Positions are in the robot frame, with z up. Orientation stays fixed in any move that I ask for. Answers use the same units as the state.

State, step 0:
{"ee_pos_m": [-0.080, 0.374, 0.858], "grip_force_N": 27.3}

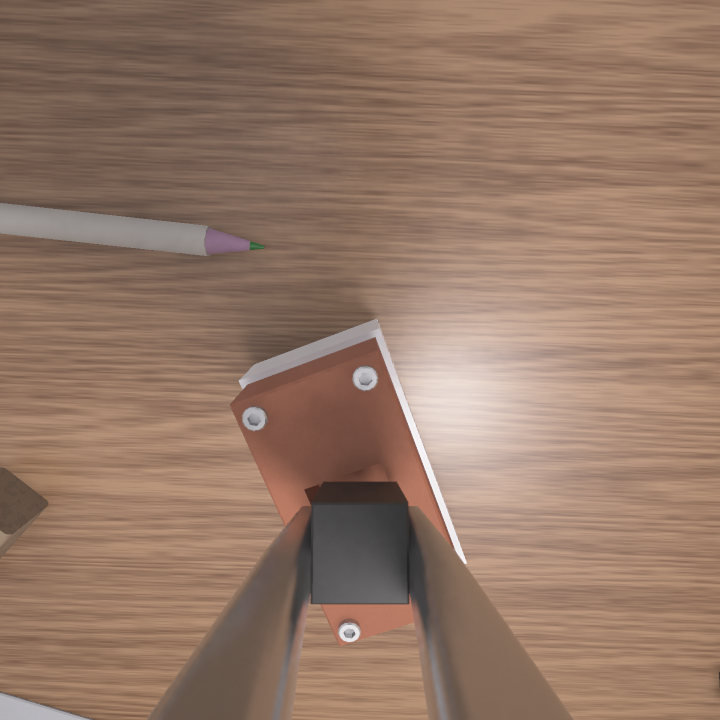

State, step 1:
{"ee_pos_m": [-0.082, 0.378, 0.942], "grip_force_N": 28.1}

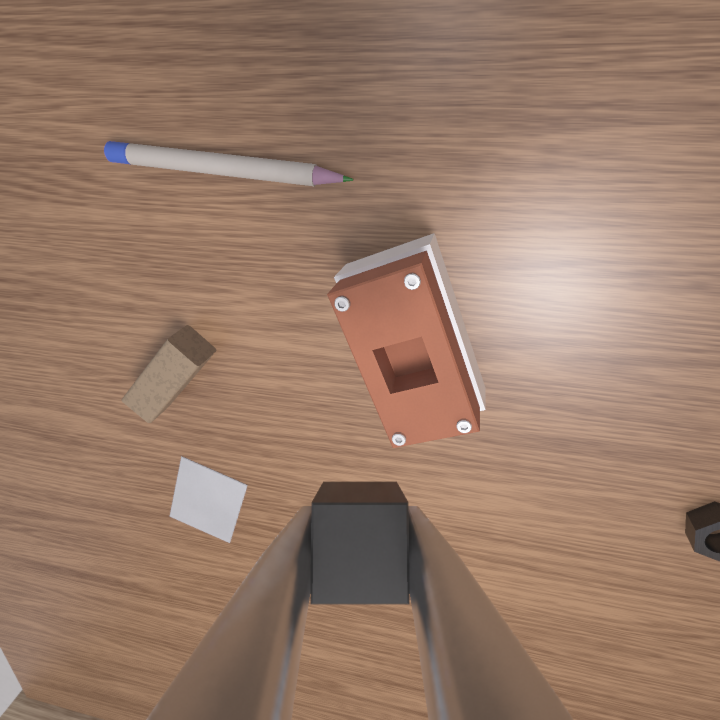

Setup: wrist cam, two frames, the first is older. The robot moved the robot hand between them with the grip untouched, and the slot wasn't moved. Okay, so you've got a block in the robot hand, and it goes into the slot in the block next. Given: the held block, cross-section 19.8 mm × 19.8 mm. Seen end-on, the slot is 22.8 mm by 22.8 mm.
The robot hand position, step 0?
[-0.080, 0.374, 0.858]

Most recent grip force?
28.1 N

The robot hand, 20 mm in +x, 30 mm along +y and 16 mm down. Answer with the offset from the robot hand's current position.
[0.020, 0.030, -0.016]
